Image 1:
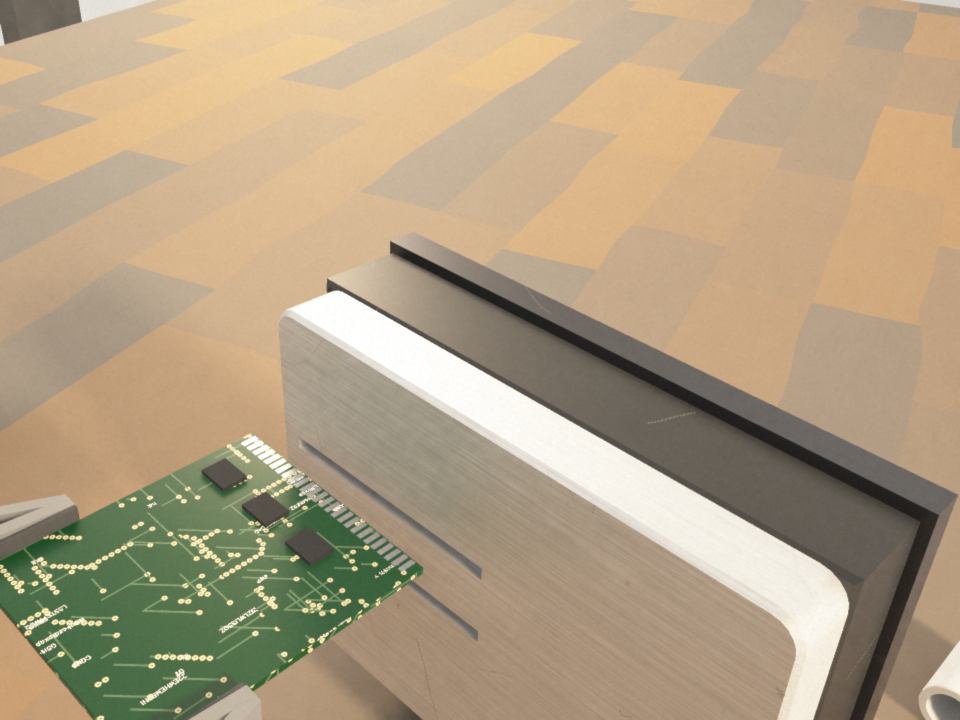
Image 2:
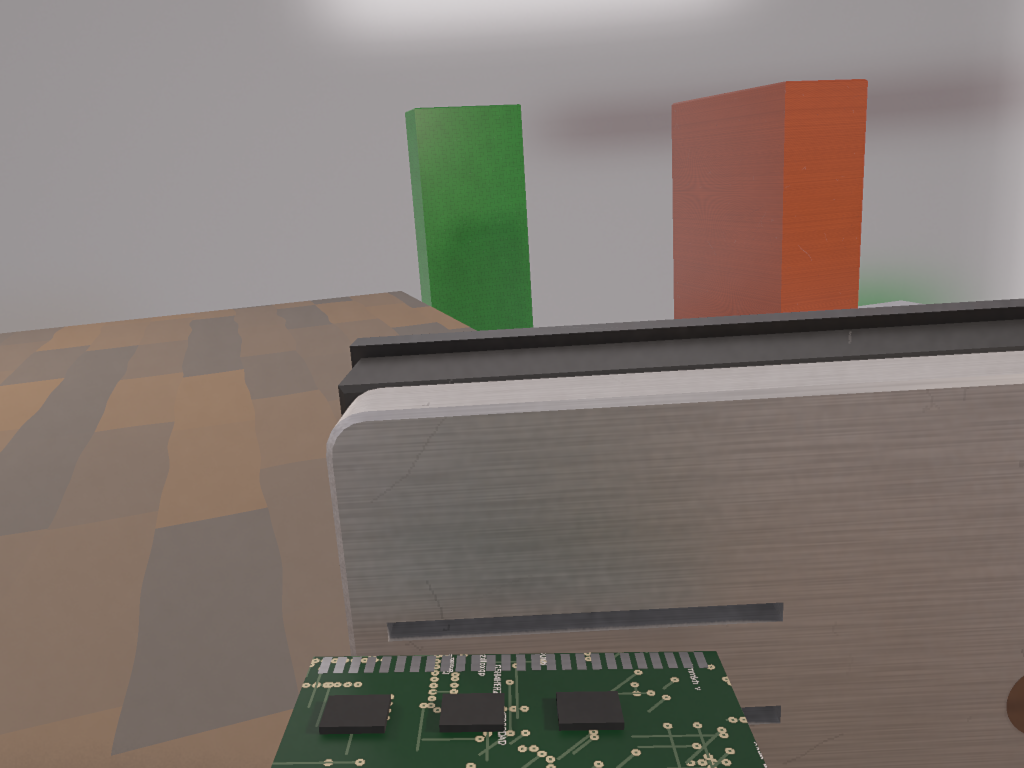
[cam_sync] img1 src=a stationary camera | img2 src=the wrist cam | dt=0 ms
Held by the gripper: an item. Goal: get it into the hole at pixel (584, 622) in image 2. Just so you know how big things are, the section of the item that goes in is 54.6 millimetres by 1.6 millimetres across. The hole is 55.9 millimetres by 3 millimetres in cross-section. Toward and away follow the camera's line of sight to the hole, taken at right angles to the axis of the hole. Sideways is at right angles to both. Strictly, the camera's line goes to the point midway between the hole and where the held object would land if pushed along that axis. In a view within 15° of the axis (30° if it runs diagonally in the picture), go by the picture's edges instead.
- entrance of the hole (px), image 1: (383,503)
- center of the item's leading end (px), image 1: (332,498)
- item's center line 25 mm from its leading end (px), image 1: (230,557)
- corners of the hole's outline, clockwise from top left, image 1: (298,436), (481,568), (481,580), (299,447)
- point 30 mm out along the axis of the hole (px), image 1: (260,574)
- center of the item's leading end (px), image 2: (515,658)
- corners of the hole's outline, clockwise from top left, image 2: (386,622), (783,602), (783,621), (388,641)
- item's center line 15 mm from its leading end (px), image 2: (517,732)
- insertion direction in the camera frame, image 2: [0.01, -0.25, 0.97]
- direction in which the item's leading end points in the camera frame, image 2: [-0.01, -0.26, 0.97]
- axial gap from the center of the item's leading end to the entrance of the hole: 5.3 mm
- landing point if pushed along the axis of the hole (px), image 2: (515,636)
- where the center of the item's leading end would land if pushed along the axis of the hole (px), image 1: (352,487)
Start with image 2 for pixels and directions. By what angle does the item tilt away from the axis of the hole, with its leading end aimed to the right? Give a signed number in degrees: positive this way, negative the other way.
-1
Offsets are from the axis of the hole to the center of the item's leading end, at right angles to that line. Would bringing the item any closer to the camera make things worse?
No
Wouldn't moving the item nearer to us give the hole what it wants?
Yes
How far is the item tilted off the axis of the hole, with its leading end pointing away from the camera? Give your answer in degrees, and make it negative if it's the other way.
-1
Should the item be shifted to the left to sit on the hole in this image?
No
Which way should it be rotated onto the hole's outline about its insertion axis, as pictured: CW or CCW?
CCW
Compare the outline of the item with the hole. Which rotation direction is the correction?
Counterclockwise
